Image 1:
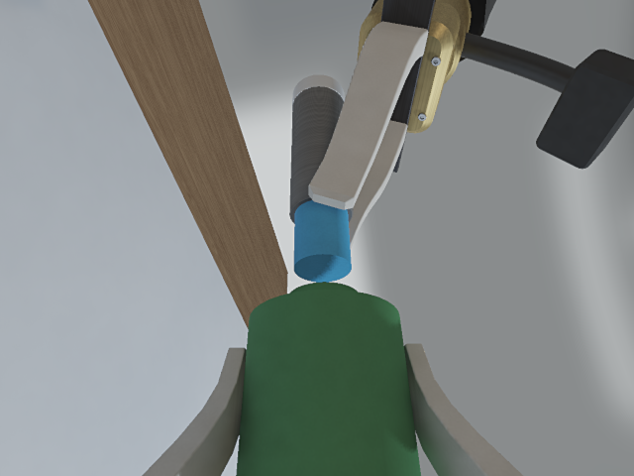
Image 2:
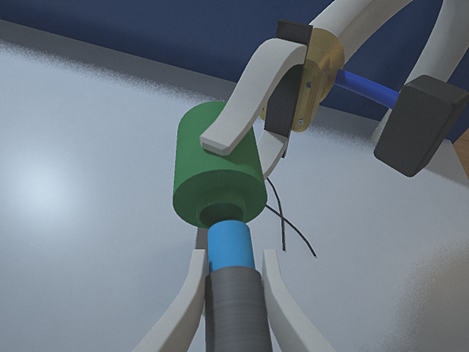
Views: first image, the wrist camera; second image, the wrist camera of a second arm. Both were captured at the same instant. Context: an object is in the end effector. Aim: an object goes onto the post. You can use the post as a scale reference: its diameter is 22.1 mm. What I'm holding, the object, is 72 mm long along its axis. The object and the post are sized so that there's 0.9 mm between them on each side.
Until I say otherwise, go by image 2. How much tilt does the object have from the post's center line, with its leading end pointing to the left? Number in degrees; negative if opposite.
0
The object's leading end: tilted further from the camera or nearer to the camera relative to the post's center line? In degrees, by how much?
0°
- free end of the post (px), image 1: (322, 269)
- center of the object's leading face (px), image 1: (323, 298)
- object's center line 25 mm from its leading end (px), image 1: (325, 366)
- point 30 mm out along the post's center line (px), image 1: (324, 346)
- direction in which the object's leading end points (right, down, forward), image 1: [-0.01, -0.84, 0.55]
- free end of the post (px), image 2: (228, 232)
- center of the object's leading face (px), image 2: (221, 216)
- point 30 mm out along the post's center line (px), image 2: (225, 189)
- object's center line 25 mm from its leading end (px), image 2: (219, 182)
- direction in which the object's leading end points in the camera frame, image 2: [0.09, 0.72, -0.69]
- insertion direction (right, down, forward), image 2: [0.09, 0.72, -0.69]
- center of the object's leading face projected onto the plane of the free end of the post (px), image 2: (222, 232)
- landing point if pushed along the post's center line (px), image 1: (323, 273)
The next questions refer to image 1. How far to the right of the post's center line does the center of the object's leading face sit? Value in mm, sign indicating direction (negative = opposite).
0
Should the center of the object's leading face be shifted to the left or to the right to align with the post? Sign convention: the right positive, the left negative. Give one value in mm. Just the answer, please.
0
